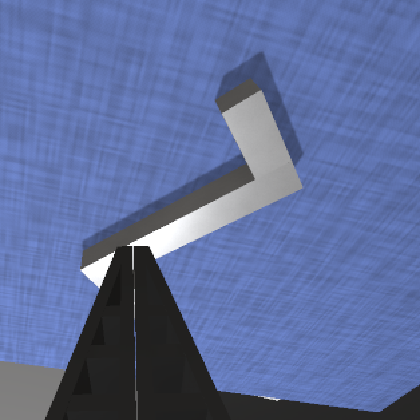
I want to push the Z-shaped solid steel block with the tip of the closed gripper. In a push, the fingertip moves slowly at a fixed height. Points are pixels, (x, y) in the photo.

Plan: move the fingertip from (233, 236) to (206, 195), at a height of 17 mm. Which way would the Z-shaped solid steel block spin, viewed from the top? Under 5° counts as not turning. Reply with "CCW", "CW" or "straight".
CCW
